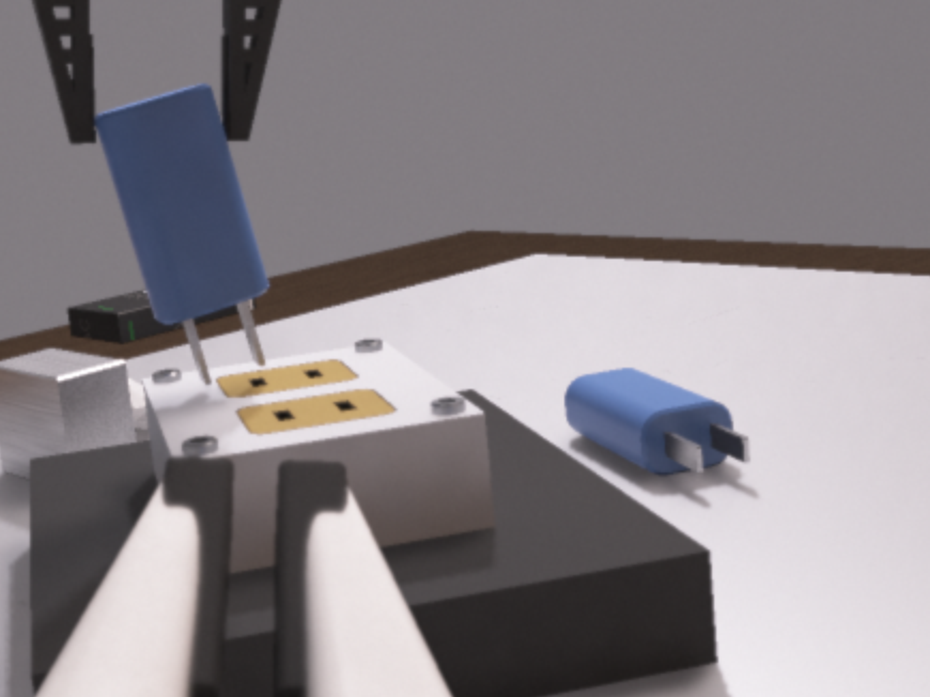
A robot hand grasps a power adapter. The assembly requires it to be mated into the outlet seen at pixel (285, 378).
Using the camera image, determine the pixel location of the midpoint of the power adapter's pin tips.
(233, 373)
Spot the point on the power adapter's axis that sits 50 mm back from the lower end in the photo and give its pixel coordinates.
(168, 157)
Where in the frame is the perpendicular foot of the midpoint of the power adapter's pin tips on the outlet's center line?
(283, 363)
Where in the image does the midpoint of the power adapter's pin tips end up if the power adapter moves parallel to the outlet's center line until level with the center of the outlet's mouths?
(235, 387)
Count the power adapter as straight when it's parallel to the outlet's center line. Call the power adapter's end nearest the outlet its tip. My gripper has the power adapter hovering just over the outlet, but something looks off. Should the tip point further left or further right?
Further left.
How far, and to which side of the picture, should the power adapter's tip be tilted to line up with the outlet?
9° to the left
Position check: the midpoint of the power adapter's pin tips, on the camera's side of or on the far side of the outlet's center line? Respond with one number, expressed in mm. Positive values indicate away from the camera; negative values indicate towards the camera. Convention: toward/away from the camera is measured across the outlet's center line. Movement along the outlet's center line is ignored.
-4
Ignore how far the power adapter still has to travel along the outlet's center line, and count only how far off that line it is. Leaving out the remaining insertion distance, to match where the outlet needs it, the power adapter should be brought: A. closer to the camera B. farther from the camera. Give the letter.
B
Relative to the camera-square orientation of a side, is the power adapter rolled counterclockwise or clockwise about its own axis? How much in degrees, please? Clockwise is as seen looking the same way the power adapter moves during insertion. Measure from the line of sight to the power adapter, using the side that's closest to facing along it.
counterclockwise, 8 degrees
